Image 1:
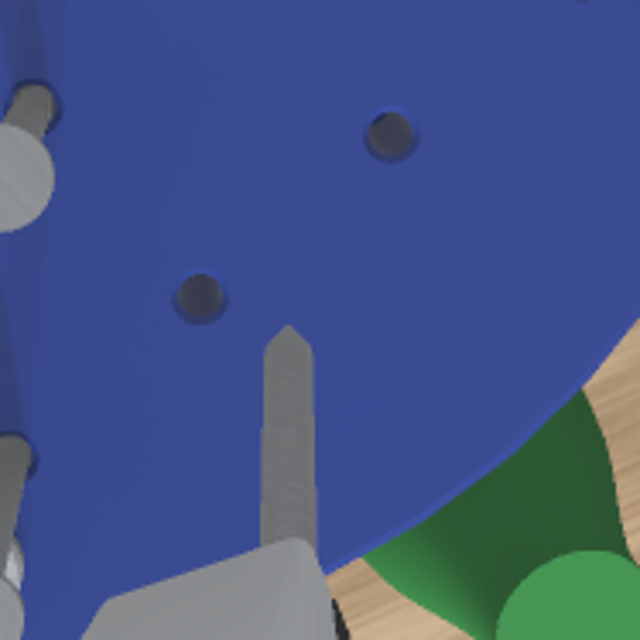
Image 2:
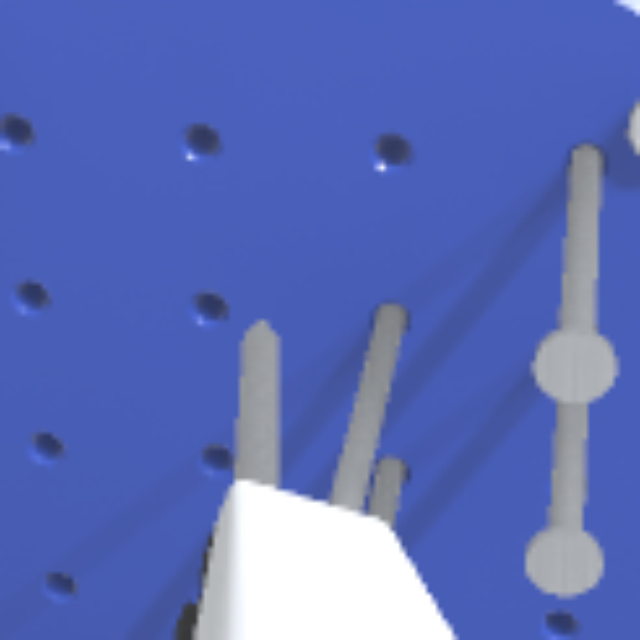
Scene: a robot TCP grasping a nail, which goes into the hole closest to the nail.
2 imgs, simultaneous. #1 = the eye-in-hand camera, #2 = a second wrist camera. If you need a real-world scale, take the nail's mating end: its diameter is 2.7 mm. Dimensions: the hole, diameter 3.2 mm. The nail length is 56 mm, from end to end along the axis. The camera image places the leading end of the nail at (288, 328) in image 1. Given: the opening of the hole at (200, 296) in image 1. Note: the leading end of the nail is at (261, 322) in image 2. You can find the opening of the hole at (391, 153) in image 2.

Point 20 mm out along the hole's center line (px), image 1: (205, 355)
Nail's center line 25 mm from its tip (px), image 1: (288, 529)
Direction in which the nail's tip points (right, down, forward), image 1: [-0.05, -0.34, 0.94]
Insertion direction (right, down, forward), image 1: [-0.10, -0.14, 0.98]
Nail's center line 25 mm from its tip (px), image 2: (256, 473)
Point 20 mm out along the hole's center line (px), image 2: (362, 252)
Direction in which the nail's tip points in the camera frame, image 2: [-0.05, -0.34, 0.94]
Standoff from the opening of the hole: 32 mm
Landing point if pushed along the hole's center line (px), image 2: (325, 151)
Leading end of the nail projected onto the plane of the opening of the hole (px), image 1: (264, 239)
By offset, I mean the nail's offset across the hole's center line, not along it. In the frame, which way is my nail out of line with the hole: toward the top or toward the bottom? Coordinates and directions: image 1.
top
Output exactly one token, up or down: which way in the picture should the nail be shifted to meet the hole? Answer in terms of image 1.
down
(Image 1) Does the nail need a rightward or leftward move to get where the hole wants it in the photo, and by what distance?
Leftward, 5 mm
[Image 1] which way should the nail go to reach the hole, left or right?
left
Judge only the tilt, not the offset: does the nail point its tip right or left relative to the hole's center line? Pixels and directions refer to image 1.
Right
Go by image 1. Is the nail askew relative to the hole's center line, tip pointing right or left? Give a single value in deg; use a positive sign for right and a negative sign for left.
+3
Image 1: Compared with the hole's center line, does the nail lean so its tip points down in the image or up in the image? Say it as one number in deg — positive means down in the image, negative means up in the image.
-12
